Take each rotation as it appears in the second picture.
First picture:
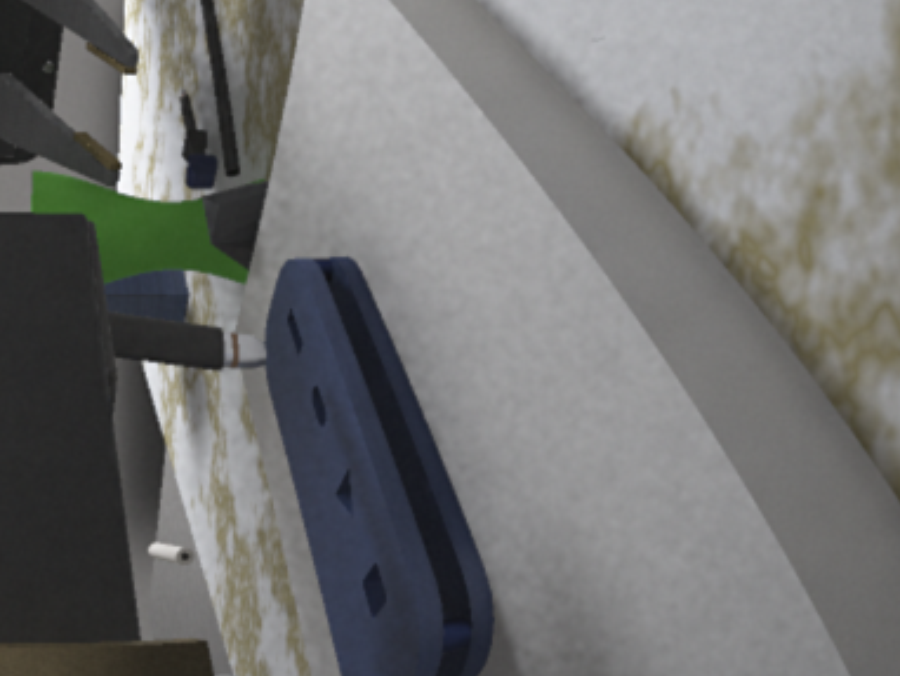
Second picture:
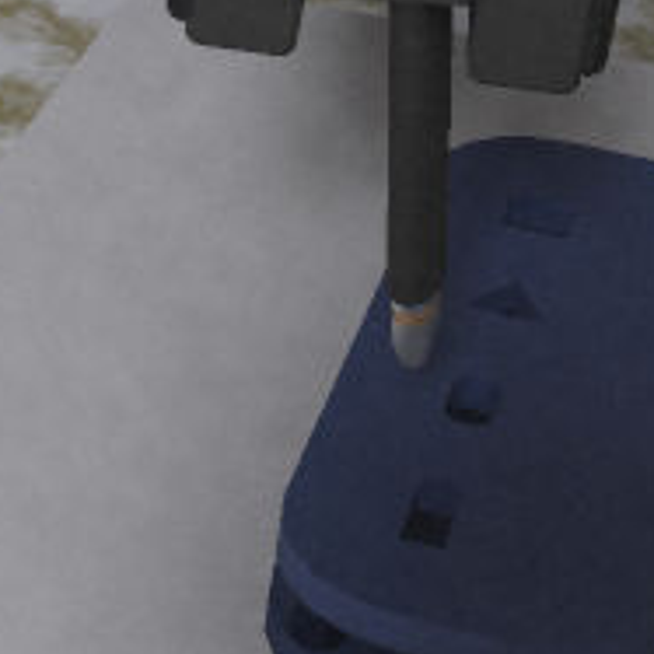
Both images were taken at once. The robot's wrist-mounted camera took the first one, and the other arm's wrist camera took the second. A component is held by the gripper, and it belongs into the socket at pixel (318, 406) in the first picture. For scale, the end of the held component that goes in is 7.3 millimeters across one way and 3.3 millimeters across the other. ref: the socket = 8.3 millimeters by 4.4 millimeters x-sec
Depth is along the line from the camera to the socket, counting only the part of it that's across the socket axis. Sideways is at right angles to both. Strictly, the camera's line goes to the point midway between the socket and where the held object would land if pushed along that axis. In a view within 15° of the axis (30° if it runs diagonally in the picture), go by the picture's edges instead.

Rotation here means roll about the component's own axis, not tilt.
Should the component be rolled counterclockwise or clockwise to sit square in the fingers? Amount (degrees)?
8 degrees counterclockwise
